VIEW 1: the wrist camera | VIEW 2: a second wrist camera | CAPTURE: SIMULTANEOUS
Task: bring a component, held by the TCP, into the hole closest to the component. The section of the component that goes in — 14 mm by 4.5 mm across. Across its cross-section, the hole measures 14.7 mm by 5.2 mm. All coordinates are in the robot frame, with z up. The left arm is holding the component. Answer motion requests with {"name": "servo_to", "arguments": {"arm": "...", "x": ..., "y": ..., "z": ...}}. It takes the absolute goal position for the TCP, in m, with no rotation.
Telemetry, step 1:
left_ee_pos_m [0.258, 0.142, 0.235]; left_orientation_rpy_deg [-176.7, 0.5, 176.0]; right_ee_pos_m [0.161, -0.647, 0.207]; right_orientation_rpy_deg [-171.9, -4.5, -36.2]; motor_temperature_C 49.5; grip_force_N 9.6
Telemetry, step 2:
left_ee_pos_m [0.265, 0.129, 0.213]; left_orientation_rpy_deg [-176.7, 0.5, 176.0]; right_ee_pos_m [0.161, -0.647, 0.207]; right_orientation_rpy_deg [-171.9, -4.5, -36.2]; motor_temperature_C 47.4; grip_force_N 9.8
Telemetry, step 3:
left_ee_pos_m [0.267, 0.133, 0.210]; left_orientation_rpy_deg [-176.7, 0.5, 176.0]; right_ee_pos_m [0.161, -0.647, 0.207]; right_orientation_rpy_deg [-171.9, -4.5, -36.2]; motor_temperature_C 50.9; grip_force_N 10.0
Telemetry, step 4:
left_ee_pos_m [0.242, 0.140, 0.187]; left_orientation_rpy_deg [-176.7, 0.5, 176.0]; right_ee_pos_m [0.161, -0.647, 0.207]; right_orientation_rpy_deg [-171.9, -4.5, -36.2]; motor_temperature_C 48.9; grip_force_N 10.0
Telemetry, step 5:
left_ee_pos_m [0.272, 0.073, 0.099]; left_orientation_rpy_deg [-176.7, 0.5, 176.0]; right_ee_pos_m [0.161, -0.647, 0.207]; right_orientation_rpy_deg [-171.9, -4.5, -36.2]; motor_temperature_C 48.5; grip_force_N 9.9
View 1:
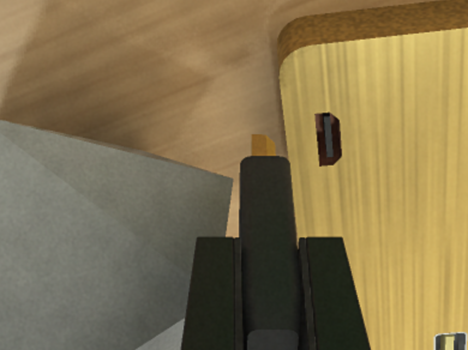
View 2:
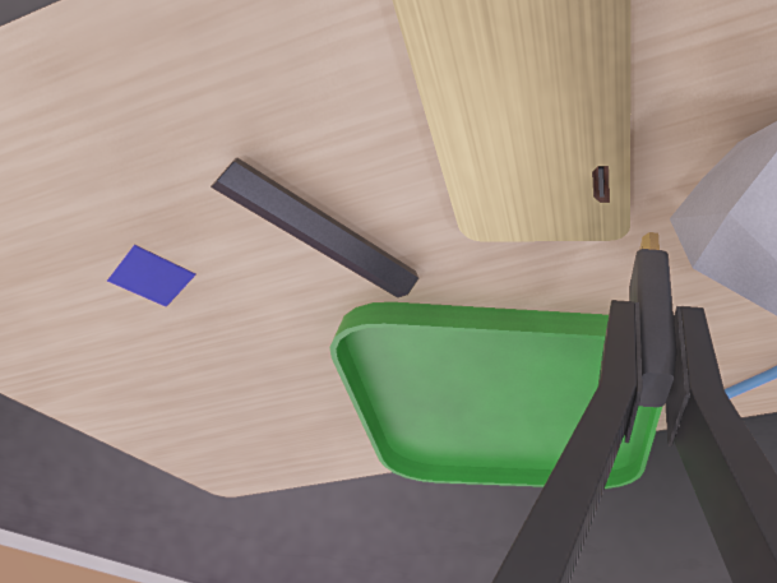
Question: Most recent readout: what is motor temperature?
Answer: 48.5 C

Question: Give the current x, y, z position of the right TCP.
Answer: [0.161, -0.647, 0.207]
